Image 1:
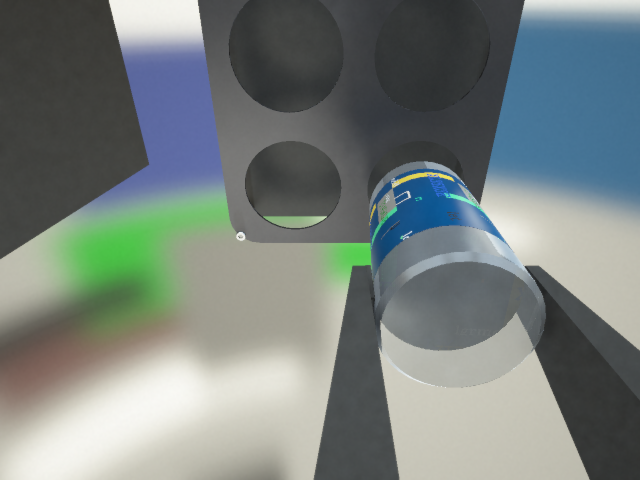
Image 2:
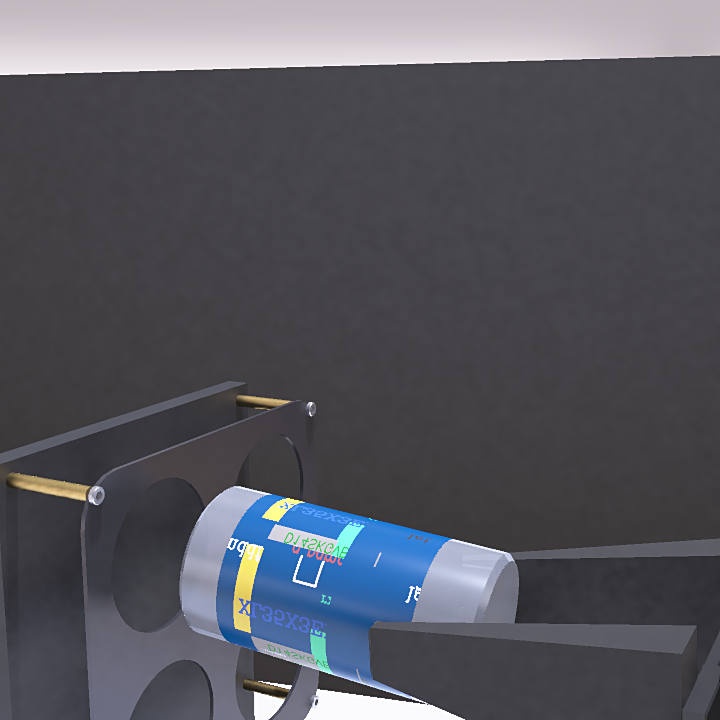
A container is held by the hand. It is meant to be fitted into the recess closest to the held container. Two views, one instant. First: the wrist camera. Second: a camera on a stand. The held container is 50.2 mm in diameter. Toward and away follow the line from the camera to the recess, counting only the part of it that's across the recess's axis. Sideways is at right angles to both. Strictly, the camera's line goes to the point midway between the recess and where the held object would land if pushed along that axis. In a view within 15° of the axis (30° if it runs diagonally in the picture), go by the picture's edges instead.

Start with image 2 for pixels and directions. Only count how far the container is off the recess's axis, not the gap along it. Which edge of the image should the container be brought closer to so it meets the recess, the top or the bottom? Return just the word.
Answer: bottom
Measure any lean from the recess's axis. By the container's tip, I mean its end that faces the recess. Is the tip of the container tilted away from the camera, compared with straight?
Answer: No
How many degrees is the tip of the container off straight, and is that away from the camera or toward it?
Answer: 6°, toward the camera
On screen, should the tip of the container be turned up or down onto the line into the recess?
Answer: down
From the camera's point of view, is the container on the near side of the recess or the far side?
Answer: The far side.
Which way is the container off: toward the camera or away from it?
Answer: Away from the camera, 1.4 mm.
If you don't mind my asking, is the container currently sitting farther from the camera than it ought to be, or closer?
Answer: farther
